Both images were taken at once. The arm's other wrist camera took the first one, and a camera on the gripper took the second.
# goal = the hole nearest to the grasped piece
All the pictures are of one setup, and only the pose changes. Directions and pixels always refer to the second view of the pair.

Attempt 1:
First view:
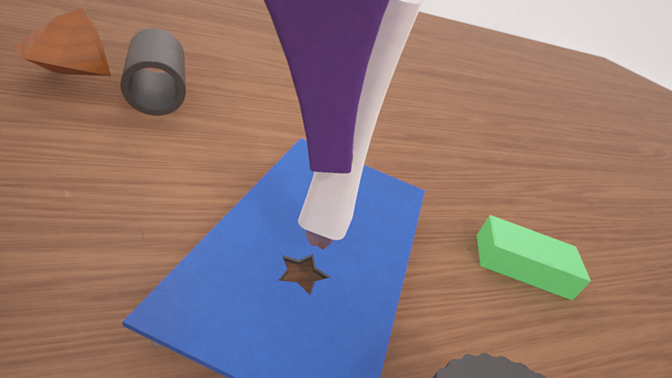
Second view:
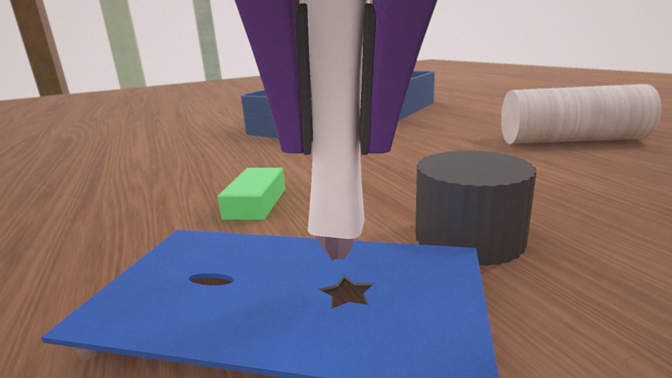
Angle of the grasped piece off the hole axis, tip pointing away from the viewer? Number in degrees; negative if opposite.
3
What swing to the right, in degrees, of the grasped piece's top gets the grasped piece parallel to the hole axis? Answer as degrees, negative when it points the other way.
-3
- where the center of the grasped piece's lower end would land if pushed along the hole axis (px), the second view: (338, 287)
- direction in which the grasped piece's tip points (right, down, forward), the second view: [0.00, 0.91, 0.42]

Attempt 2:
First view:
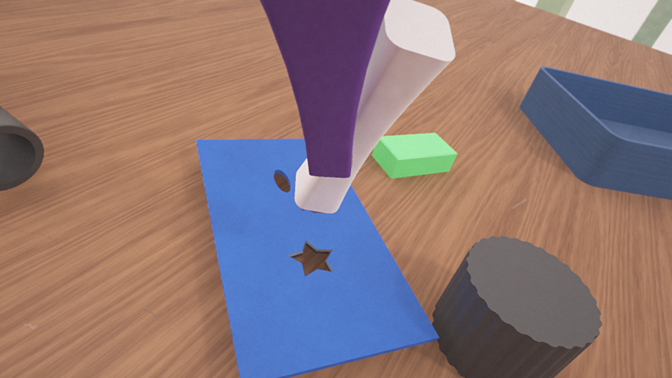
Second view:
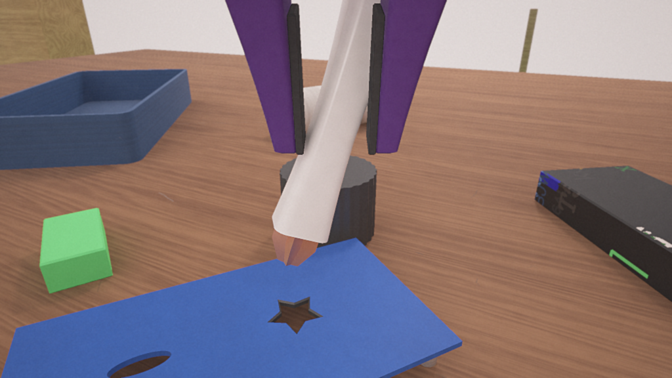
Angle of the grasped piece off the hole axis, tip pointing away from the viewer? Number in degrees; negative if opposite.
-8
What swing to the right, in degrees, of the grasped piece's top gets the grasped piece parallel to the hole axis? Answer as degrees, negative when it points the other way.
-20
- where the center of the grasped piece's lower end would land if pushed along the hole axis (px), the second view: (292, 327)
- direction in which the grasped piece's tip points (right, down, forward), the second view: [-0.32, 0.92, 0.23]
